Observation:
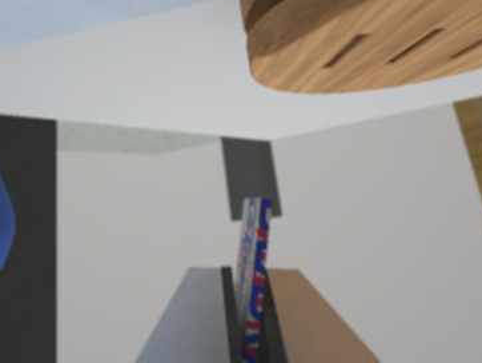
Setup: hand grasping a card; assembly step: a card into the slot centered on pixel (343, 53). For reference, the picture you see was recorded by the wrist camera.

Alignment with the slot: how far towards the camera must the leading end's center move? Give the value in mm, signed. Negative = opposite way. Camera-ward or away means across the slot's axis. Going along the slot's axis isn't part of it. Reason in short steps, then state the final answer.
Leading end at (256, 199), slot at (343, 53)
Gap along the axis ≈ 30.9 mm
Pushed straight in, it lands at (236, 57)
Its miss has a component of 14.6 px towards the camera
Scale that way ≈ 1.27 px/mm
Offset = 14.6 / 1.27 = 11.5 mm
Final answer: -11.5

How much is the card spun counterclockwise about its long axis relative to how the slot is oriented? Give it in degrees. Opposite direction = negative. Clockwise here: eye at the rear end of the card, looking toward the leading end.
3

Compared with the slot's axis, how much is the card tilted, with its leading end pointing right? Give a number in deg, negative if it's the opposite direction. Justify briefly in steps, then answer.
Leading end at (256, 199)
20 mm back along its center line: (244, 307)
If it were straight, that would be at (272, 309)
The difference has a component of 26.6 px left
At about 5.19 px/mm, that's 26.6 / 5.19 = 5.1 mm
Its rear end leans asin(5.1 / 20) = 15° that way, so its leading end points right
Final answer: 15

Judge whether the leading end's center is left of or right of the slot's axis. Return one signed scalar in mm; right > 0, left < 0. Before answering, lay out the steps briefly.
Leading end at (256, 199), slot at (343, 53)
Gap along the axis ≈ 30.9 mm
Pushed straight in, it lands at (236, 57)
Its miss has a component of 106.3 px left
Scale that way ≈ 4.37 px/mm
Offset = 106.3 / 4.37 = 24.3 mm
Final answer: -24.3

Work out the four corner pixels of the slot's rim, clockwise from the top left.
(321, 69), (359, 34), (371, 34), (331, 69)

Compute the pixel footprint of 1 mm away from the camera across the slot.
1.3
